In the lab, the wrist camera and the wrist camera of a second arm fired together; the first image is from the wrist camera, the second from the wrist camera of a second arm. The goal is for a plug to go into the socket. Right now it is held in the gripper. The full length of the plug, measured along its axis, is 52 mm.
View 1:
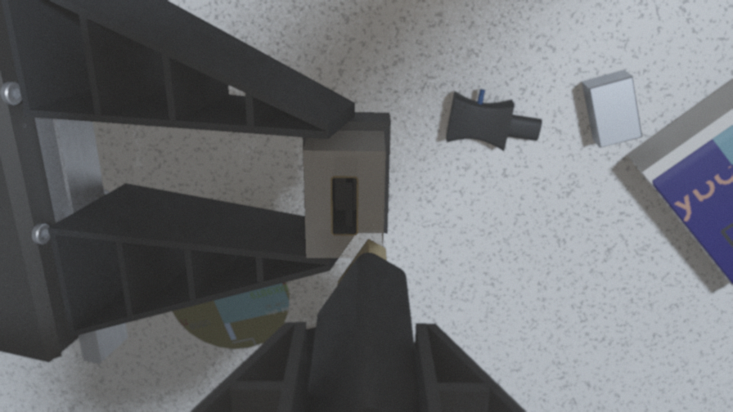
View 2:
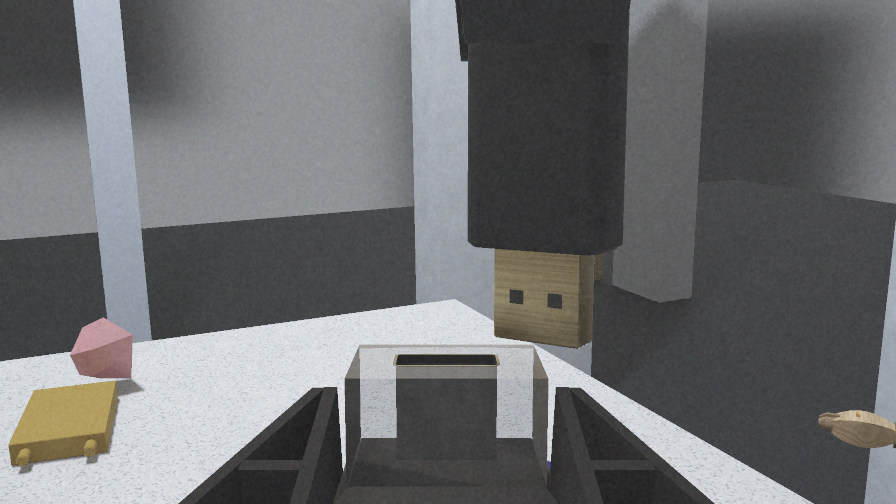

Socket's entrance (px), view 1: [344, 206]
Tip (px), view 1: [361, 265]
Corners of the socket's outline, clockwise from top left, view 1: [332, 177], [356, 177], [356, 234], [332, 234]
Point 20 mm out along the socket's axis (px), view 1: [341, 253]
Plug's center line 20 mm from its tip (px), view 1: [361, 320]
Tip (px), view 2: [542, 339]
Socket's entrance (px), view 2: [446, 360]
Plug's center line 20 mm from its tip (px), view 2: [544, 183]
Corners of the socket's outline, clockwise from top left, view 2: [398, 355], [495, 355], [497, 365], [395, 365]
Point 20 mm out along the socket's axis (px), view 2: [446, 199]
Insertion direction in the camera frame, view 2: [0.00, 0.99, 0.13]
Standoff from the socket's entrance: 1.7 mm
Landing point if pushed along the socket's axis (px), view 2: [542, 352]
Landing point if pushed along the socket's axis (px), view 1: [361, 260]

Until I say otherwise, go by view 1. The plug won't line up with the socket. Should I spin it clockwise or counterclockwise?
Spin it 32° counterclockwise.

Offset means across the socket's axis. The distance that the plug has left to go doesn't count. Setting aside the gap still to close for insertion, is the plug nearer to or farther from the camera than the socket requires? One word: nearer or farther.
farther

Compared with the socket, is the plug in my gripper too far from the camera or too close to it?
It's too far from the camera.

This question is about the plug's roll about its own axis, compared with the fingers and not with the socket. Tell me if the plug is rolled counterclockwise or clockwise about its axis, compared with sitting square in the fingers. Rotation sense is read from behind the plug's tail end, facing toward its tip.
Clockwise
